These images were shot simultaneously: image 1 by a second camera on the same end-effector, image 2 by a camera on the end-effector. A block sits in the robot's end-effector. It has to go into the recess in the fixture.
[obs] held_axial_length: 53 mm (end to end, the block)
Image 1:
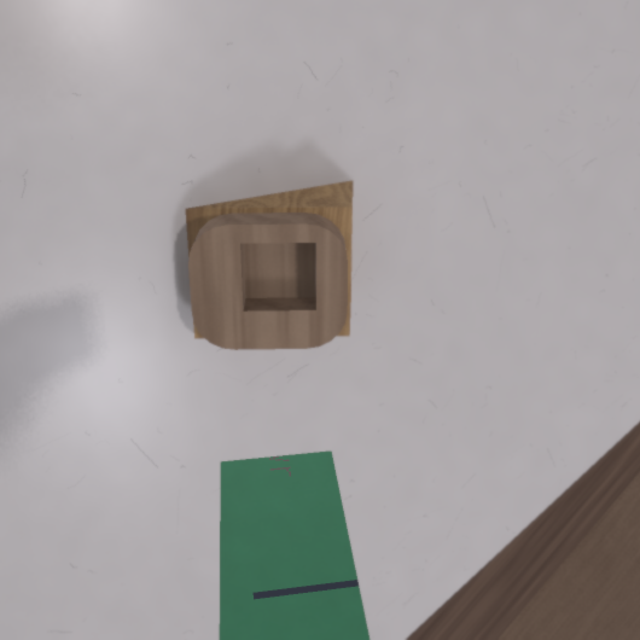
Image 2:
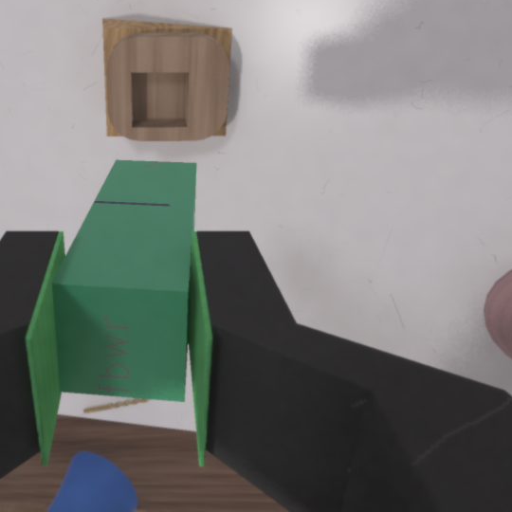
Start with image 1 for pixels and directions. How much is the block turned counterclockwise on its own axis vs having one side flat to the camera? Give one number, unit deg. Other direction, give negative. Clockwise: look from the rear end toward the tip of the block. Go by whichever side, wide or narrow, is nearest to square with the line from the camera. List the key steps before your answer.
Across its tip, its midline runs from (223, 503) to (330, 491)
Square to the camera, that would run from (223, 505) to (330, 489)
So it's rolled about 3° clockwise
Final answer: -3
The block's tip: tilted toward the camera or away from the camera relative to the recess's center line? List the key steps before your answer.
Tip at (277, 497)
20 mm back along its center line: (287, 606)
If it were straight, that would be at (272, 600)
The difference has a component of 6.7 px away from the camera
At about 5.19 px/mm, that's 6.7 / 5.19 = 1.3 mm
Its rear end leans asin(1.3 / 20) = 4° that way, so its tip points toward the camera
Final answer: toward
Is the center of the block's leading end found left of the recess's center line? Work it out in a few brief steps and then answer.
Tip at (277, 497), recess at (279, 277)
Gap along the axis ≈ 85.7 mm
Pushed straight in, it lands at (288, 281)
Its miss has a component of 9.1 px right
Scale that way ≈ 3.39 px/mm
Offset = 9.1 / 3.39 = 2.7 mm
Final answer: no
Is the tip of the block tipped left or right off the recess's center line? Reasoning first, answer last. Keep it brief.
Tip at (277, 497)
20 mm back along its center line: (287, 606)
If it were straight, that would be at (272, 600)
The difference has a component of 15.7 px right
At about 6.92 px/mm, that's 15.7 / 6.92 = 2.3 mm
Its rear end leans asin(2.3 / 20) = 7° that way, so its tip points left
Final answer: left
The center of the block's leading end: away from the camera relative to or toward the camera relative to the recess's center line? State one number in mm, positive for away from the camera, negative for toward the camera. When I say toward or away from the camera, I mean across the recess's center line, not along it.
1.1
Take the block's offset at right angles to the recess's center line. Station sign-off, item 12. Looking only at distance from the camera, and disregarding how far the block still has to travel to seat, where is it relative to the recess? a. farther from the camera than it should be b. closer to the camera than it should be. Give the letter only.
a
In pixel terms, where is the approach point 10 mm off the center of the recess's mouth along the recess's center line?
(277, 292)
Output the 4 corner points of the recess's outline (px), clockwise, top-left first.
(240, 243), (316, 242), (316, 310), (243, 311)
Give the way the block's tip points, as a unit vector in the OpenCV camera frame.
[-0.14, -0.39, 0.91]
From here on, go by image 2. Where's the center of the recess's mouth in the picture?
(159, 100)
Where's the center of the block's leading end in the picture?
(155, 198)
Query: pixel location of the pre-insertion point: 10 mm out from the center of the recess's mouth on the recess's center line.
(160, 108)
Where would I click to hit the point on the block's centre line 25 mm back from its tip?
(143, 249)
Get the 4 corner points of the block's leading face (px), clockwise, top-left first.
(115, 159), (196, 162), (194, 236), (117, 232)
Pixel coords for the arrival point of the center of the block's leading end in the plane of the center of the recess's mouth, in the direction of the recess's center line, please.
(153, 97)
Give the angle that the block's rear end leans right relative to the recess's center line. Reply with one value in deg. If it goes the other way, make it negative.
-6
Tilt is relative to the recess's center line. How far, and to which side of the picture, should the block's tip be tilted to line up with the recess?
6° to the left
